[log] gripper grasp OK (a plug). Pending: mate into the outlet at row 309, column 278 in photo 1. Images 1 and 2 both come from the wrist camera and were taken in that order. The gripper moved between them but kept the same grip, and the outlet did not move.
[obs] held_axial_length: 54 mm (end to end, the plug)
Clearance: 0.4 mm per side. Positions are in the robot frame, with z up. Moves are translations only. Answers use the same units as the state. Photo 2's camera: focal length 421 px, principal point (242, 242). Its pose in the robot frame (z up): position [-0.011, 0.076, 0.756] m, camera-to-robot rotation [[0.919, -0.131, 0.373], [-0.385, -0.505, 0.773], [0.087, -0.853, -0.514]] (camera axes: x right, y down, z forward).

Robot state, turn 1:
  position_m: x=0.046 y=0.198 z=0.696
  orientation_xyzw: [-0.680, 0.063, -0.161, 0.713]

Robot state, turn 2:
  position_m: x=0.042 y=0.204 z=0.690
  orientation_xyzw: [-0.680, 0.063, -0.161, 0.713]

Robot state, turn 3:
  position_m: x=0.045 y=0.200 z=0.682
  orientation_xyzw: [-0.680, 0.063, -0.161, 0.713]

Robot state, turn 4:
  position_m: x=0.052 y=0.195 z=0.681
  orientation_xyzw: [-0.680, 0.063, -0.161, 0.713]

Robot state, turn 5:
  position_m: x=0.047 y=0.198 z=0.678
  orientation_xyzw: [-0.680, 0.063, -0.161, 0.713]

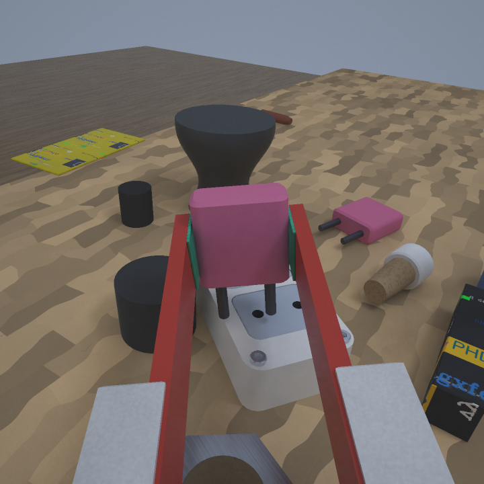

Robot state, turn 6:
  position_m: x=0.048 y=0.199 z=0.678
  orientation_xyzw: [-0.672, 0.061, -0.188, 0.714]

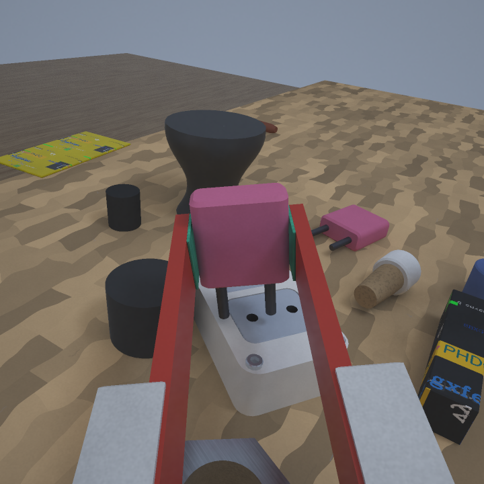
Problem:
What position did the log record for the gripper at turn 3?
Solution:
x=0.045 y=0.200 z=0.682
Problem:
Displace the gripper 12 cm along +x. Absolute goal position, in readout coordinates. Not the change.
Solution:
x=0.168 y=0.199 z=0.678
